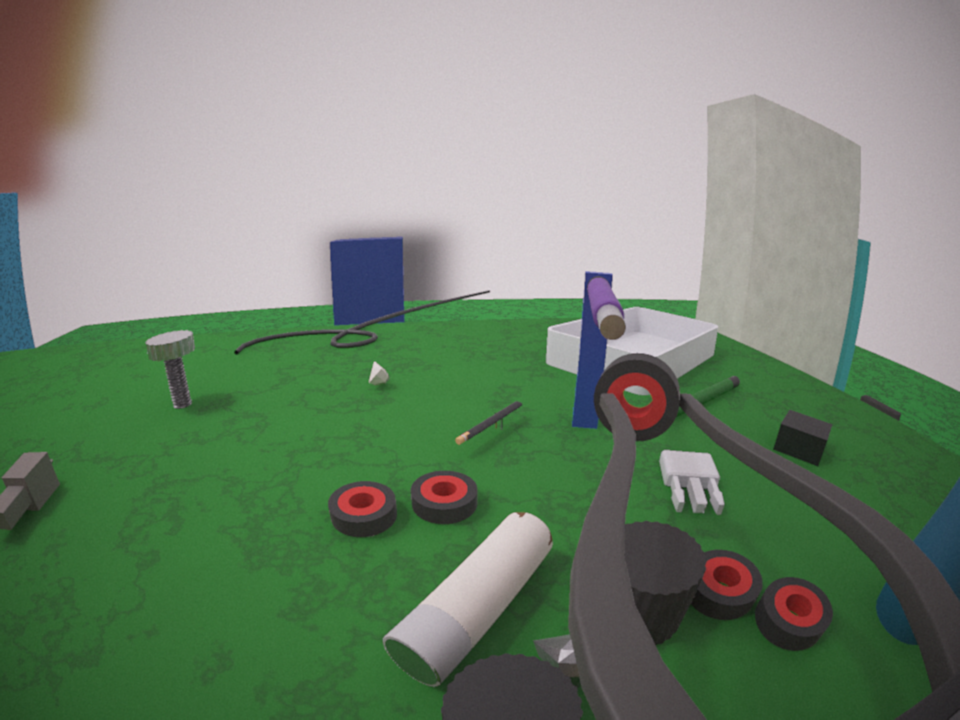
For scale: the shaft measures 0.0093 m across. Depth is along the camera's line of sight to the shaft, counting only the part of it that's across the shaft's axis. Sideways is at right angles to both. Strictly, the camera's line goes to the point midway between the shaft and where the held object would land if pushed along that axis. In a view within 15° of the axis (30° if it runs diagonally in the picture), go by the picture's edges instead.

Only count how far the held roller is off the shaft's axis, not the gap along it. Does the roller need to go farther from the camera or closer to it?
Closer to the camera, by 25.0 mm.
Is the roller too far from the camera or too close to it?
Too far from the camera, by 25.0 mm.
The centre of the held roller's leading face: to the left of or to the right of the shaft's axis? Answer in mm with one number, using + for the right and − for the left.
1.1
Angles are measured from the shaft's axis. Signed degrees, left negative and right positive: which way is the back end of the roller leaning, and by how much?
-13°
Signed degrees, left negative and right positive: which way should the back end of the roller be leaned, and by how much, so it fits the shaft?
+13°
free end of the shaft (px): [612, 327]
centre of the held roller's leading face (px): [638, 392]
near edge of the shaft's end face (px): [608, 315]
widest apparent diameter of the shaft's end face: 26 px
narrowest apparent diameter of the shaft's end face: 26 px
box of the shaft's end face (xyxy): [599, 314, 625, 340]
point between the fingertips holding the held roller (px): [645, 397]
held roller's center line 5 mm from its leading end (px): [637, 397]
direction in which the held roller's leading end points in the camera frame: [0.44, -0.29, 0.85]
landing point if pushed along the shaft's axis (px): [637, 388]
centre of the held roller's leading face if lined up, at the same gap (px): [613, 329]
